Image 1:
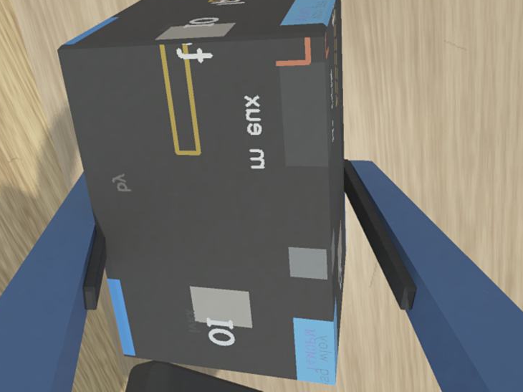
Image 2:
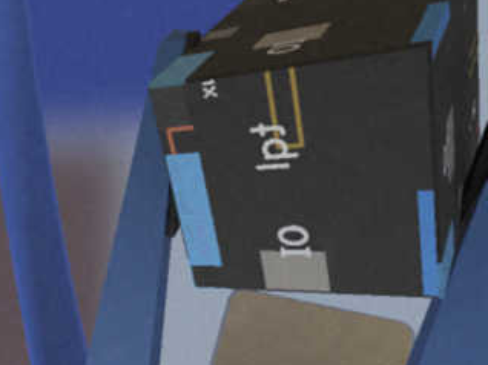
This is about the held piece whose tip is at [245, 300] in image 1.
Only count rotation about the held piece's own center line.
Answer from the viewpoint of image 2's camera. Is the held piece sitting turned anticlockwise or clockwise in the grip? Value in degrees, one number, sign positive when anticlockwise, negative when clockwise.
17
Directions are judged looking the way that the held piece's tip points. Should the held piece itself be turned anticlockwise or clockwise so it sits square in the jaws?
anticlockwise
